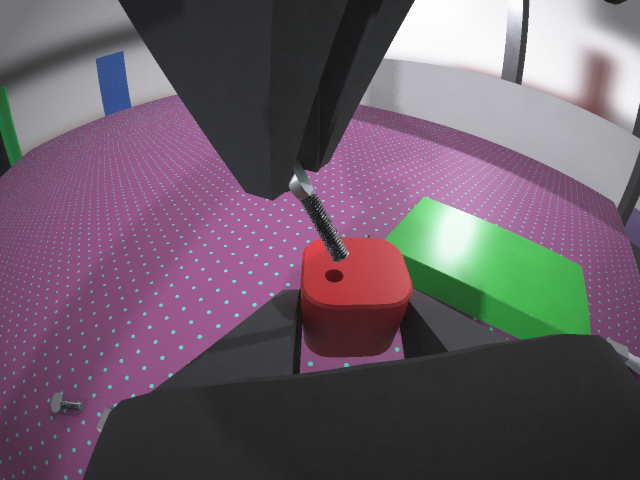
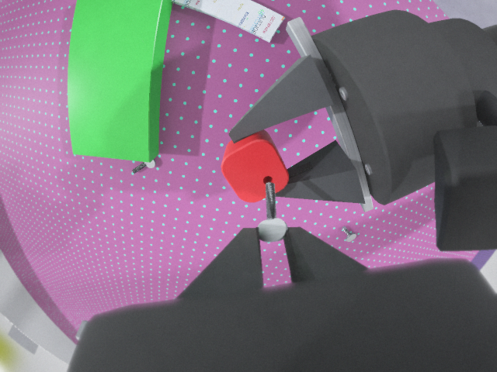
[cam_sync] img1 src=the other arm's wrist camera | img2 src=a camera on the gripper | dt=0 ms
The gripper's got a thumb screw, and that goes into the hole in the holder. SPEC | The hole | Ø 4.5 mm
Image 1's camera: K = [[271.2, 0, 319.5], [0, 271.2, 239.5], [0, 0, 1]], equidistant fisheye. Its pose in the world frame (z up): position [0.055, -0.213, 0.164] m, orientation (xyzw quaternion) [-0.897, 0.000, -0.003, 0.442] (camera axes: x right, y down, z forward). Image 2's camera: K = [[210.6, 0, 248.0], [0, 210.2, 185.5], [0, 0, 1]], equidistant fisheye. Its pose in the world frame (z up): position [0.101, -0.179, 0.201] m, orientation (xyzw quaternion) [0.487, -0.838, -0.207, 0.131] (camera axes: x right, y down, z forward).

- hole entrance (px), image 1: [334, 275]
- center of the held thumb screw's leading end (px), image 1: [341, 257]
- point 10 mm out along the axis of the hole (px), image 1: [336, 242]
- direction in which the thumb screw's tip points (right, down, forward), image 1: [0.48, 0.83, 0.28]
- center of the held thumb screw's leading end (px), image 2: [270, 184]
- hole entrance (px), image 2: [268, 180]
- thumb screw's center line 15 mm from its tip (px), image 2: [271, 218]
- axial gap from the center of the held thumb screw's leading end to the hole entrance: 6.6 mm
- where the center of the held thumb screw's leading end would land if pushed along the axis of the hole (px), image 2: [268, 177]
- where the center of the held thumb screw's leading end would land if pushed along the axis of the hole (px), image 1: [339, 278]
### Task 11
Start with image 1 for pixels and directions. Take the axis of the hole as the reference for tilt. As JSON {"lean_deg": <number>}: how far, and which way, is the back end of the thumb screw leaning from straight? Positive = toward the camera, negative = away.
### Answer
{"lean_deg": -16}
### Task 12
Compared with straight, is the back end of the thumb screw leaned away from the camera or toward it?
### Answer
Away from the camera
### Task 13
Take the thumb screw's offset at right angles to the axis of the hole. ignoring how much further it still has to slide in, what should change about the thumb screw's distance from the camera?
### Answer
make it farther
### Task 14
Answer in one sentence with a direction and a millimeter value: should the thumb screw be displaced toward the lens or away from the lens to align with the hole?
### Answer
It should be displaced 0.7 mm away from the lens.
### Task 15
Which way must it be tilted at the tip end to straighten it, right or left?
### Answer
left
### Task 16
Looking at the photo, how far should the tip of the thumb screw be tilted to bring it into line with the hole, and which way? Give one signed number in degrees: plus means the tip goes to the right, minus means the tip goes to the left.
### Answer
-31°
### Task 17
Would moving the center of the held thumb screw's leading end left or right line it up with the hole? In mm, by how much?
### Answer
1.3 mm left
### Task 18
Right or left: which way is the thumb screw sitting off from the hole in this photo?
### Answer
right
